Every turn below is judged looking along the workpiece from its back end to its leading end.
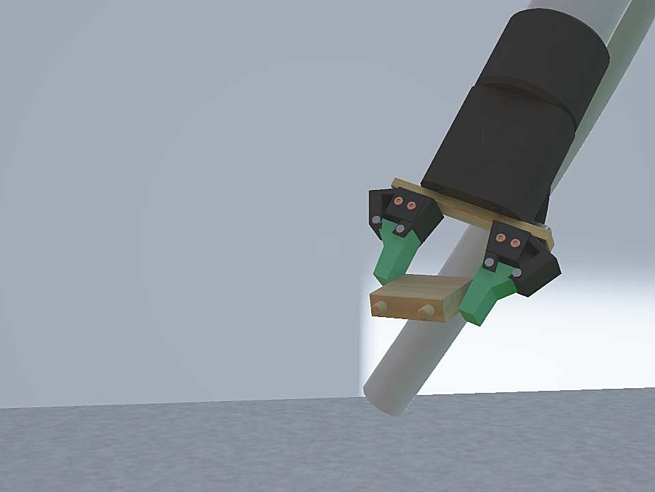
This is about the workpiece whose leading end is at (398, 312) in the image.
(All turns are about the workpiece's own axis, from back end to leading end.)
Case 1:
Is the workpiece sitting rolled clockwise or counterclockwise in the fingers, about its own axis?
clockwise

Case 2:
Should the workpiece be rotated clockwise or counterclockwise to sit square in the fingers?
counterclockwise
